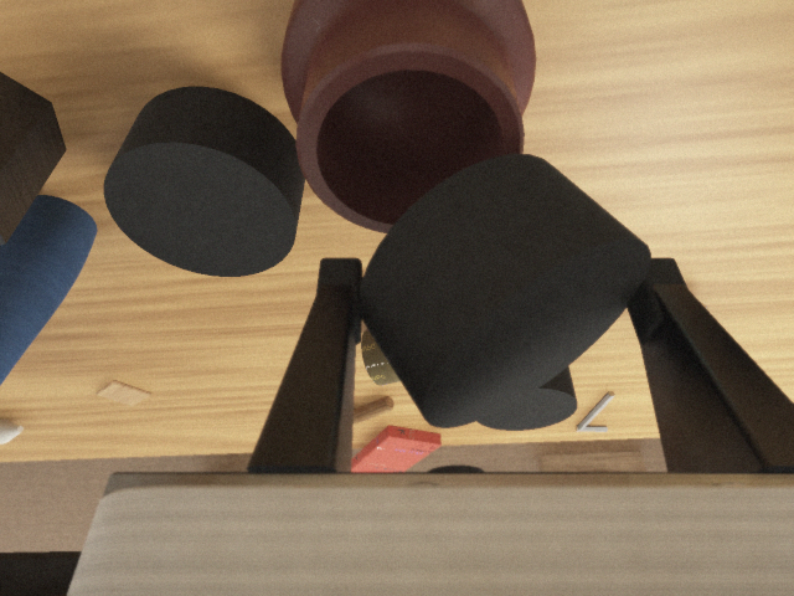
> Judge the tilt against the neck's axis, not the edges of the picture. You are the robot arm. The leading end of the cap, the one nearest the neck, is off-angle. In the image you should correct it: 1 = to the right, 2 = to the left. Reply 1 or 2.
1
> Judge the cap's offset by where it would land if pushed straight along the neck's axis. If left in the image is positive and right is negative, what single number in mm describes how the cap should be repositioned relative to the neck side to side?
+9.6 mm
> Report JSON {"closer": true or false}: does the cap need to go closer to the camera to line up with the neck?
{"closer": true}
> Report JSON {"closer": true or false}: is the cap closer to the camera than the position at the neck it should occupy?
{"closer": false}
